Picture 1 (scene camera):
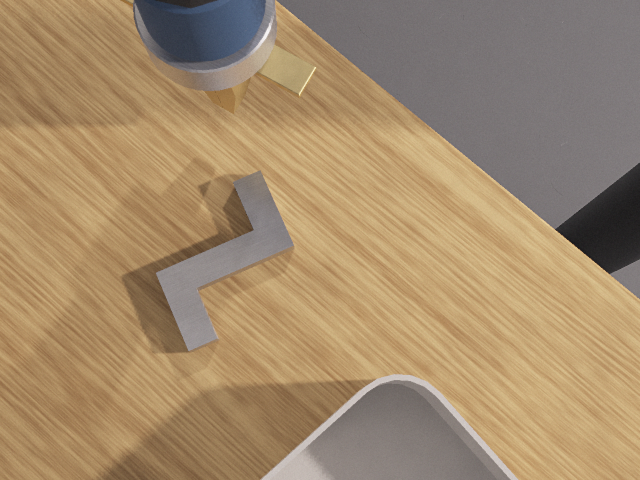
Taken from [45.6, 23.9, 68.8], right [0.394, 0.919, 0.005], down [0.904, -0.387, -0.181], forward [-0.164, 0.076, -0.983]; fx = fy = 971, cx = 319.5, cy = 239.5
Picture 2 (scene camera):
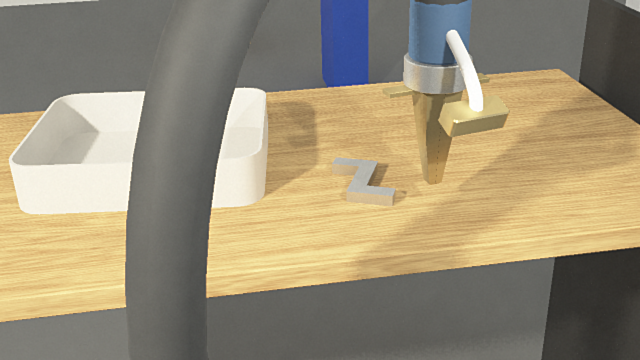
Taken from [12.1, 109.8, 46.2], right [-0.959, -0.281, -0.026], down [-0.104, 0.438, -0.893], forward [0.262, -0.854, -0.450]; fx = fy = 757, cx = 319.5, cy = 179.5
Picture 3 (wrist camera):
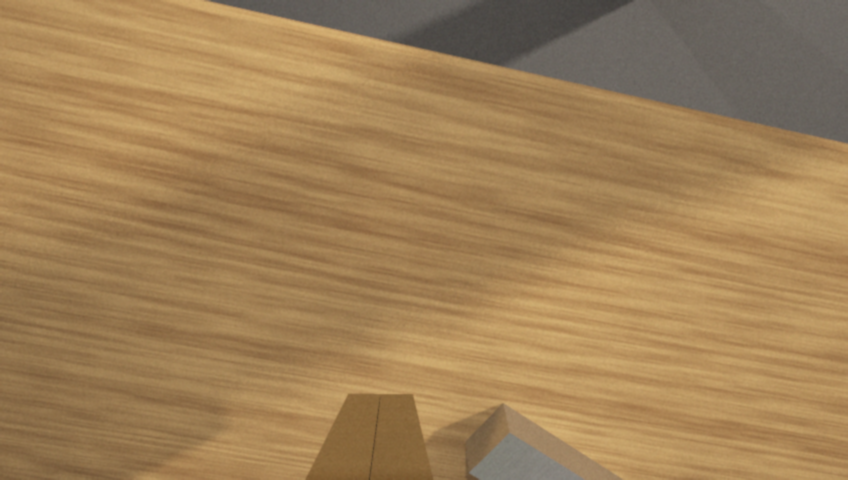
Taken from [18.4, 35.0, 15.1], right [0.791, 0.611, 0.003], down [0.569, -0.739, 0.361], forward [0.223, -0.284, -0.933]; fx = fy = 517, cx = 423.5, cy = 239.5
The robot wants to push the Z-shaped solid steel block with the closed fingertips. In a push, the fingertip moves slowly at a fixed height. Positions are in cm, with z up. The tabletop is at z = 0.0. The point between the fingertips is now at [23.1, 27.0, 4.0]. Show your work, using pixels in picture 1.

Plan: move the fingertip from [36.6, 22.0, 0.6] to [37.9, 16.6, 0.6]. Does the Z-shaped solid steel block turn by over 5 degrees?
Center of mass: [226, 260]
Path: [239, 310] to [175, 357]
Looking along the push, its line passes 3.4 cm left of the center of mass.
Pushing on the left turns it clockwise.
Answer: Yes.
